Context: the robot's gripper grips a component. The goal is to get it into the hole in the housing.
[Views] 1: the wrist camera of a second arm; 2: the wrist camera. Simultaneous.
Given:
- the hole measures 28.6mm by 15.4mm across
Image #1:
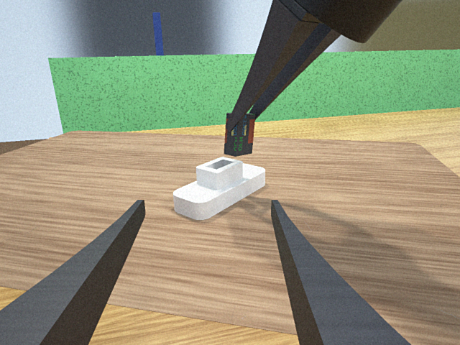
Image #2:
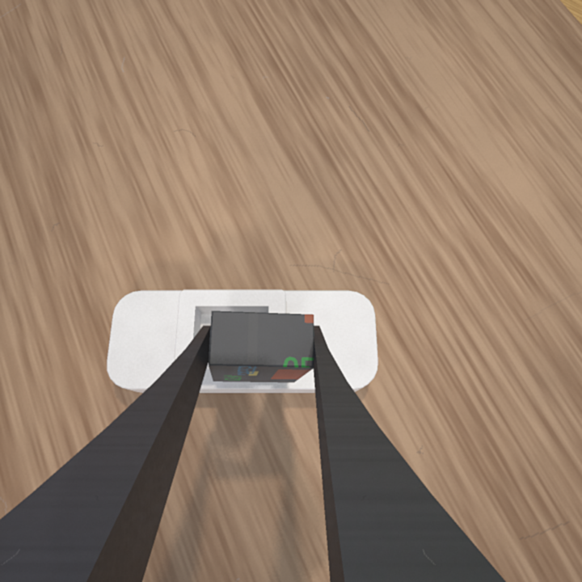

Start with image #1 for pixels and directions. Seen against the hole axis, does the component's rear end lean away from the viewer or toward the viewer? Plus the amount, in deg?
Away, 6 degrees
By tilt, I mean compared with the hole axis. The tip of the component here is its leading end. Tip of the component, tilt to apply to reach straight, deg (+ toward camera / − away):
-6°
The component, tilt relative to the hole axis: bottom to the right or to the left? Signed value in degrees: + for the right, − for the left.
-5
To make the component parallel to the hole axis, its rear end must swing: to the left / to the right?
Left
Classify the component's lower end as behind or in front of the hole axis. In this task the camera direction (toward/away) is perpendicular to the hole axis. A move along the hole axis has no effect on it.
In front
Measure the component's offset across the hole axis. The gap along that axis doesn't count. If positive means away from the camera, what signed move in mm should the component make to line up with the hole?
+2 mm
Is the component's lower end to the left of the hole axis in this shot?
No
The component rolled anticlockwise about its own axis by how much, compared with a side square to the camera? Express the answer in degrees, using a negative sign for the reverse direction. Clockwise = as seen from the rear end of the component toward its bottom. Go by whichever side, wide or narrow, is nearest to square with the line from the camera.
-36
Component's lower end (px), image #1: (238, 153)
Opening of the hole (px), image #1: (219, 164)
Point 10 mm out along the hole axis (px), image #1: (219, 154)
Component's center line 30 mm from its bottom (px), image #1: (240, 123)
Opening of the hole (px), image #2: (231, 325)
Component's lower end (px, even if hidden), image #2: (254, 361)
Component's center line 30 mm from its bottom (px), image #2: (260, 345)
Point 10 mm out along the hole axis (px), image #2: (227, 318)
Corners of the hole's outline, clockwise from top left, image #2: (195, 305), (268, 305), (268, 345), (192, 345)
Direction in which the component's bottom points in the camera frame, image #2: [-0.13, 0.30, 0.94]
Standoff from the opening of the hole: 11 mm
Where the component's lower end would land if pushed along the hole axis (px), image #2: (256, 365)
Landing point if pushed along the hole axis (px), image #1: (238, 164)
